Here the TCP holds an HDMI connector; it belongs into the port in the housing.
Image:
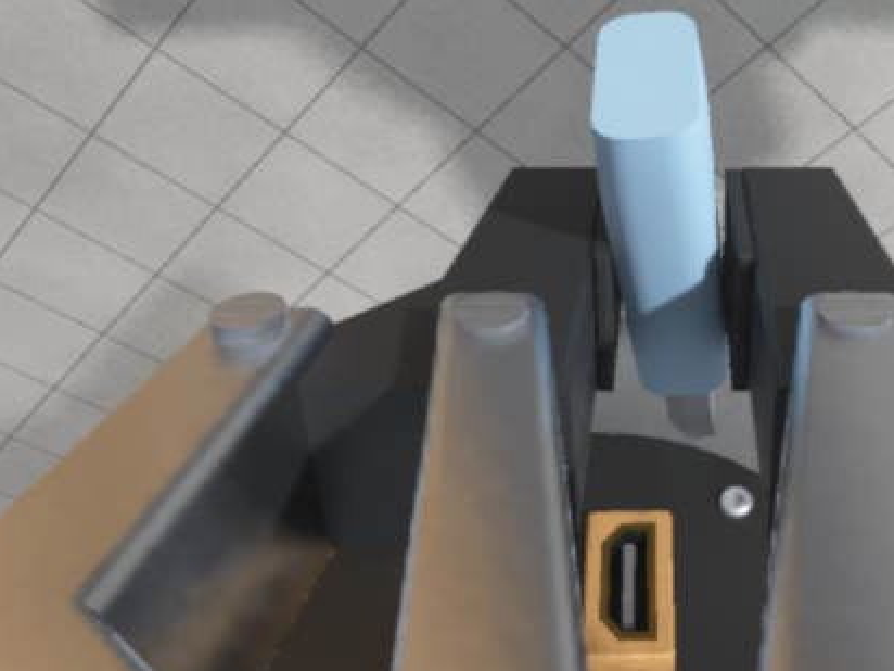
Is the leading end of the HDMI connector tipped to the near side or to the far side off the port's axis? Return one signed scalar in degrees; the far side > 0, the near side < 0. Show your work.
Leading end at (691, 381)
30 mm back along its center line: (659, 165)
If it were straight, that would be at (695, 144)
The difference has a component of 17.1 px to the near side
At about 7.11 px/mm, that's 17.1 / 7.11 = 2.4 mm
Its tail end leans asin(2.4 / 30) = 5° that way, so its leading end points to the far side
Answer: 5
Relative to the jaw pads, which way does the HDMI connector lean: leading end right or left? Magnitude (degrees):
right, 6°
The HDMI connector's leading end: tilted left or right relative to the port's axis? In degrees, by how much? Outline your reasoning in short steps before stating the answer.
Leading end at (691, 381)
30 mm back along its center line: (659, 165)
If it were straight, that would be at (695, 144)
The difference has a component of 36.9 px left
At about 12.04 px/mm, that's 36.9 / 12.04 = 3.1 mm
Its tail end leans asin(3.1 / 30) = 6° that way, so its leading end points right
Answer: right, 6°
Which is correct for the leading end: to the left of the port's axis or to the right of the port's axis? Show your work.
Leading end at (691, 381), port at (628, 579)
Gap along the axis ≈ 38.8 mm
Pushed straight in, it lands at (687, 578)
Its miss has a component of 58.9 px right
Scale that way ≈ 7.67 px/mm
Offset = 58.9 / 7.67 = 7.7 mm
Answer: right
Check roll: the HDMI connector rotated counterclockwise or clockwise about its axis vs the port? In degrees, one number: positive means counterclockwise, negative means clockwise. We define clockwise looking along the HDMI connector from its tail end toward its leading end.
-1
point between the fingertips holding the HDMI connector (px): (672, 228)
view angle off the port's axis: 30°
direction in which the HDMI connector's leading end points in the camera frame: [0.10, 0.68, 0.72]
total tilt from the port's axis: 7°
